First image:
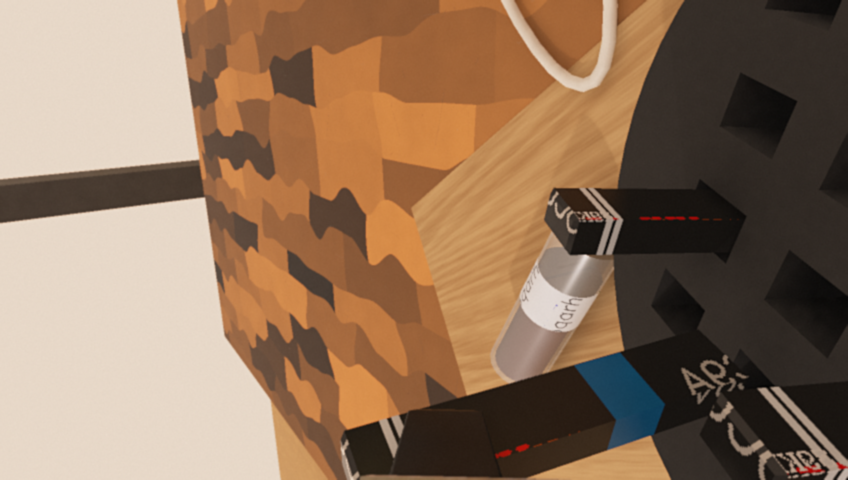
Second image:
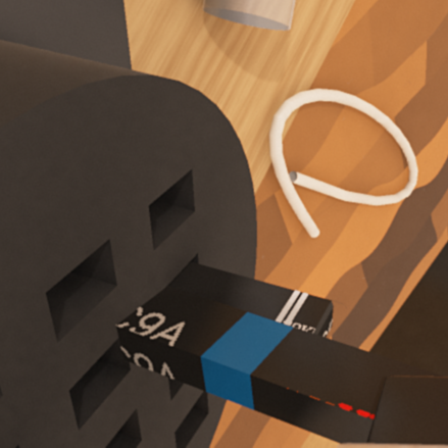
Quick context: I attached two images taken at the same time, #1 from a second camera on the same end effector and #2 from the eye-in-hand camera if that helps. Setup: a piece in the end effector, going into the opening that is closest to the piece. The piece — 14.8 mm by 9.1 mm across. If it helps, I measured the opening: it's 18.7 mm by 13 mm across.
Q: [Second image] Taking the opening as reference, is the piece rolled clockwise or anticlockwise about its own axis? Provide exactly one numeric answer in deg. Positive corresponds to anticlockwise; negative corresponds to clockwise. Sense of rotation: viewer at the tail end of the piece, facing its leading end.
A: -2
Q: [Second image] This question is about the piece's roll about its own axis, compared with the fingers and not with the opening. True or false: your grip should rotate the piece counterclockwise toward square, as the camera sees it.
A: True
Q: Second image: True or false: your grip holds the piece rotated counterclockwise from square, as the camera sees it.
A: False
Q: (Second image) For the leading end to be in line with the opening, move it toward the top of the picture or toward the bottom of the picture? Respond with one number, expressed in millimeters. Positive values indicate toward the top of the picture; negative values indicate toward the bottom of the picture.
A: +3
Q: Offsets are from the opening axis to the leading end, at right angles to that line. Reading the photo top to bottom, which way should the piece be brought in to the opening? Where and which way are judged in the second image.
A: Toward the top
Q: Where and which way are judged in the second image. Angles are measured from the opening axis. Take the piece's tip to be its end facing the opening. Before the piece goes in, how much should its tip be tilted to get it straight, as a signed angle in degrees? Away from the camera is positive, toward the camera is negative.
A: -10°
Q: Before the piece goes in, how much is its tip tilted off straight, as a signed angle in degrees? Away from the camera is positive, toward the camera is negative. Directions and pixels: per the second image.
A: +10°
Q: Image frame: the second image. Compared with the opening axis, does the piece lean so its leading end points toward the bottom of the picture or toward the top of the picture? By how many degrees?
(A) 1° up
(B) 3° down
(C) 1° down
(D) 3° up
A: D
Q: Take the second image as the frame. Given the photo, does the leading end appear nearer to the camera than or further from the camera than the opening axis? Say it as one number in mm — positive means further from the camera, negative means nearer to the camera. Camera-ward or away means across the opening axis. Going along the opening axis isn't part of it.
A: +8
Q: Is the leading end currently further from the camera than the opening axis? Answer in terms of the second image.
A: yes
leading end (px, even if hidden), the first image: (719, 366)
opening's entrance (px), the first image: (755, 398)
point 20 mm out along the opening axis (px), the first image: (676, 405)
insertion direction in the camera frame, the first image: [0.97, -0.01, 0.25]
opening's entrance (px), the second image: (84, 288)
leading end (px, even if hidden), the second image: (143, 320)
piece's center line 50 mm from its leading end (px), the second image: (352, 395)
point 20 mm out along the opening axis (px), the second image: (173, 314)
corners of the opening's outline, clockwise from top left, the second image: (45, 292), (109, 238), (117, 285), (57, 342)
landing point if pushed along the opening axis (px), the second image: (99, 307)
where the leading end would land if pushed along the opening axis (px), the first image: (759, 363)
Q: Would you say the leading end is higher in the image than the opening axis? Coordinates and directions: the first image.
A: yes
